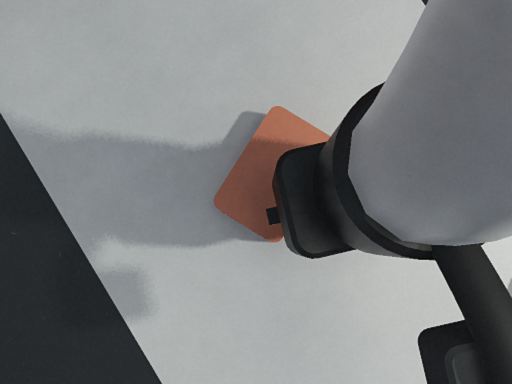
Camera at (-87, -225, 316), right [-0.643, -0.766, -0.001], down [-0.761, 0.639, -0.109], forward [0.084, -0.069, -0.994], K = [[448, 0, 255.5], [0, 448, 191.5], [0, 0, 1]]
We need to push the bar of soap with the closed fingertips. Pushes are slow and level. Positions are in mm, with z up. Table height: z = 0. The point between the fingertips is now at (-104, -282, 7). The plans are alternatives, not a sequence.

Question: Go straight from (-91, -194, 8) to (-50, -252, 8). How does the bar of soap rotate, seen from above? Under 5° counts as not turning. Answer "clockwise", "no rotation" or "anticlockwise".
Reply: clockwise

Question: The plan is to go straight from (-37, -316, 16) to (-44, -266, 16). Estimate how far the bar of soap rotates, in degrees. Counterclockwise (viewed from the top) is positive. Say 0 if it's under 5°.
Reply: 27

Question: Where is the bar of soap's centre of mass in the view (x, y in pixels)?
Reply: (275, 175)
